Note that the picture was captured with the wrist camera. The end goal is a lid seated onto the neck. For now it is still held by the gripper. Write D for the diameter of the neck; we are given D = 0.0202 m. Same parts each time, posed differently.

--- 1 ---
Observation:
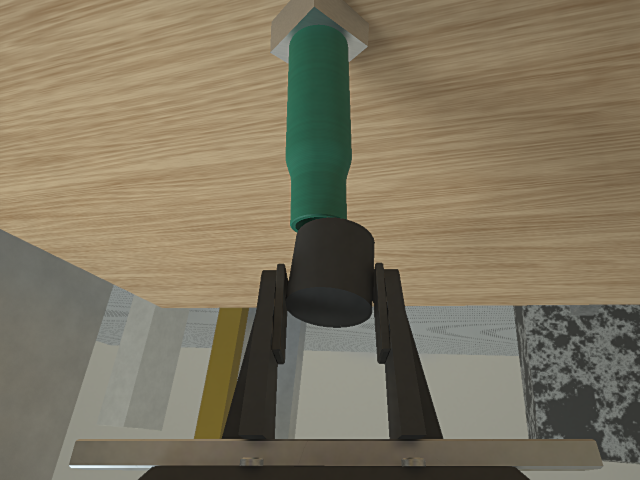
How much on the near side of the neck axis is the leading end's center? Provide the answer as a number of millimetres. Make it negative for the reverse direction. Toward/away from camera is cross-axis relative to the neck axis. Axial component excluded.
11.6
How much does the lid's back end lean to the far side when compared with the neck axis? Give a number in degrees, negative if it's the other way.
-14.5
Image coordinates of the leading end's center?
(335, 241)
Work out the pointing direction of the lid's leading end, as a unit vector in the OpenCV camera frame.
[0.10, -0.81, 0.58]

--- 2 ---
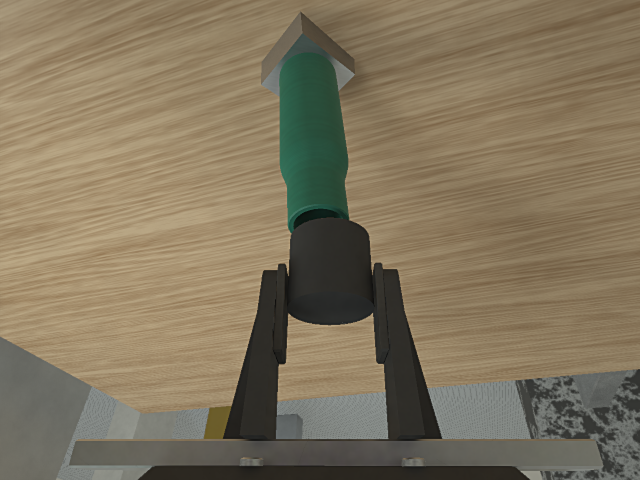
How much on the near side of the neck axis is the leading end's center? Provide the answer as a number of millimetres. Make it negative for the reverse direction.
-0.2
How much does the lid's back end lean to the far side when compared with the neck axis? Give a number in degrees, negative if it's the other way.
4.4
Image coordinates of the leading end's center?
(329, 239)
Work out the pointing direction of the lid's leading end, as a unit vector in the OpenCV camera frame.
[0.00, -0.85, 0.53]

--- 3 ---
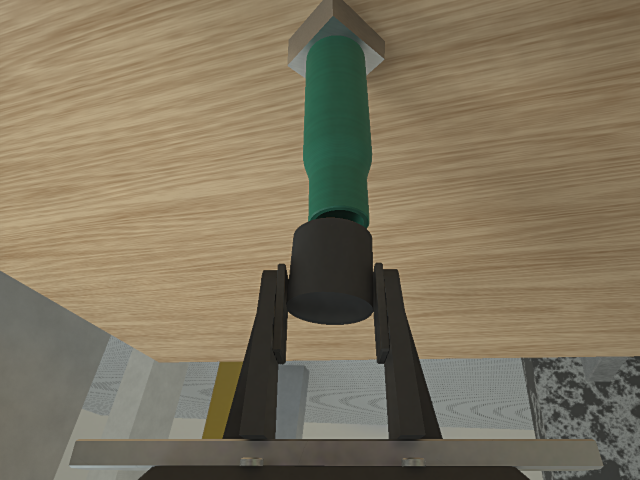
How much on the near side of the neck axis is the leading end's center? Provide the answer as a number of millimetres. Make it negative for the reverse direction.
1.8
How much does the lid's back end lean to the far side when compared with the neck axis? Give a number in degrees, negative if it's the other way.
-0.9
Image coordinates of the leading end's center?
(332, 239)
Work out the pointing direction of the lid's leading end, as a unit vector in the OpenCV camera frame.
[0.06, -0.85, 0.52]

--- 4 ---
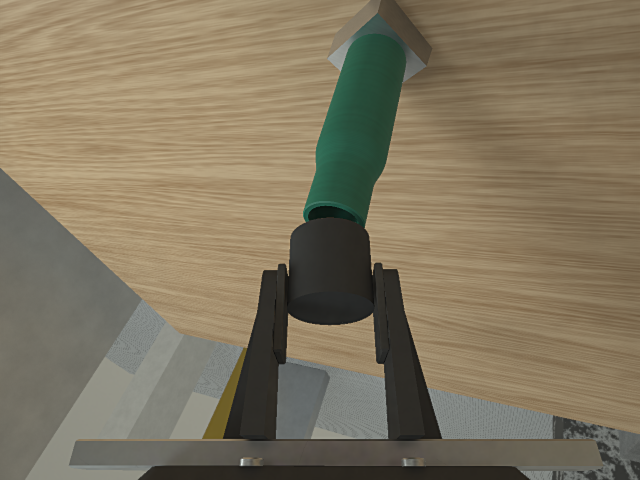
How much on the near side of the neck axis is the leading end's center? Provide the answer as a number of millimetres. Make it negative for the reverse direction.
-2.7
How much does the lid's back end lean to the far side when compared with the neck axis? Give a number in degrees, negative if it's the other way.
-2.0
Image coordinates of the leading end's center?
(329, 239)
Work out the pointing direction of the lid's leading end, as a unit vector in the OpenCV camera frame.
[0.00, -0.85, 0.53]

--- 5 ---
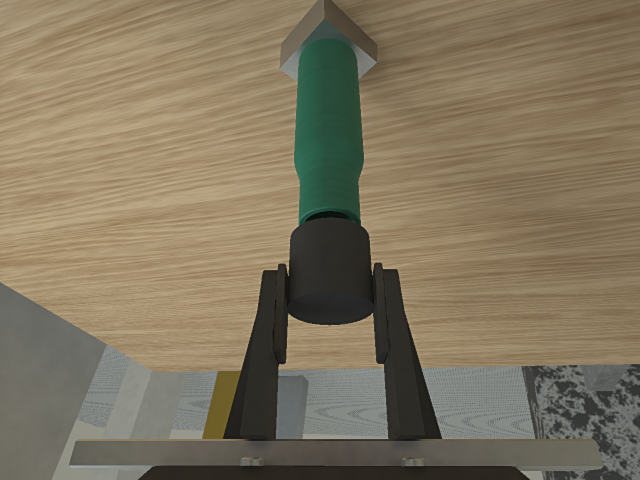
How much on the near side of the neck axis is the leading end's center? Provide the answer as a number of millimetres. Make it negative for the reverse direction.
0.0
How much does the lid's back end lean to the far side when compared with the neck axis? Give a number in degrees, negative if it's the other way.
0.0
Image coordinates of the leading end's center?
(329, 239)
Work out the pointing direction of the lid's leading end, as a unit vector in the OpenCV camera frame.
[0.00, -0.85, 0.53]

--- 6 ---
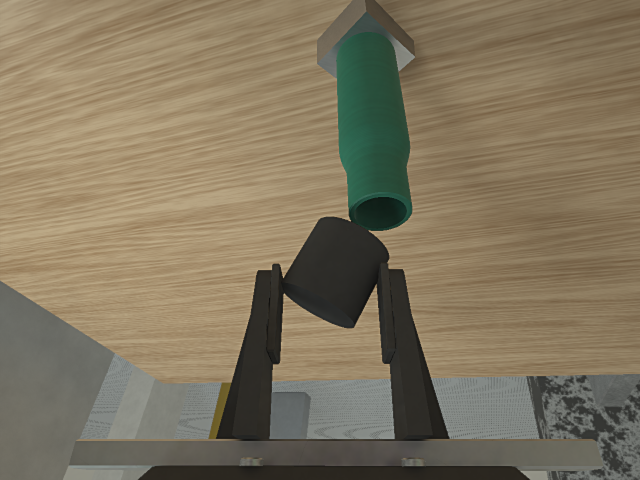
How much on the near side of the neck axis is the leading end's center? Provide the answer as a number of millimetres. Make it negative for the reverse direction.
-1.7
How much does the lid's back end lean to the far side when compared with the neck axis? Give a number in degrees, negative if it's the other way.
6.0
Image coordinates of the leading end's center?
(352, 240)
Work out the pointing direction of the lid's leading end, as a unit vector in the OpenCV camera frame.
[0.48, -0.80, 0.35]

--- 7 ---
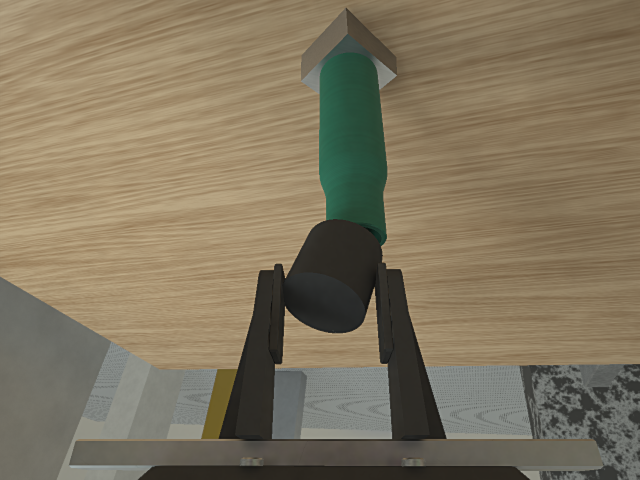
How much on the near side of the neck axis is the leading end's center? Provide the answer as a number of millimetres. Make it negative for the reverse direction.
3.0
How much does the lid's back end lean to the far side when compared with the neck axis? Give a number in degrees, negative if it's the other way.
-18.4
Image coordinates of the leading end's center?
(344, 249)
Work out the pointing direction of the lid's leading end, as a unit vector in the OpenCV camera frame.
[0.31, -0.64, 0.71]

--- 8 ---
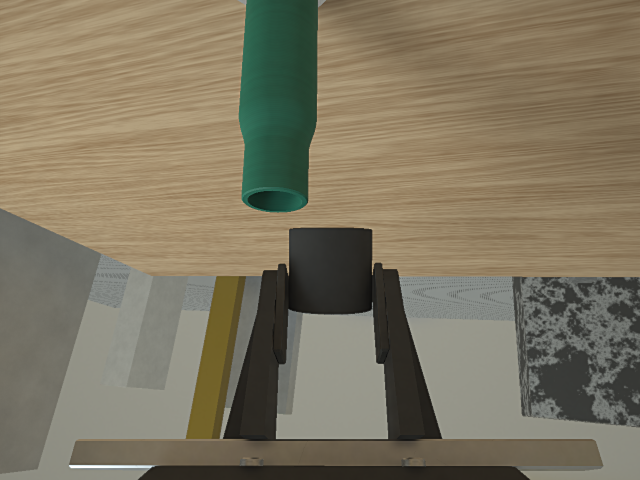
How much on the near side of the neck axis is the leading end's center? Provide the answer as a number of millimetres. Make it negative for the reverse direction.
-0.9
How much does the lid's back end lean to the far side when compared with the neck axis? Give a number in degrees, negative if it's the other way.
15.5
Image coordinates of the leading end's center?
(330, 229)
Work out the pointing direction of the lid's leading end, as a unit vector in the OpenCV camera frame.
[0.01, -1.00, 0.02]
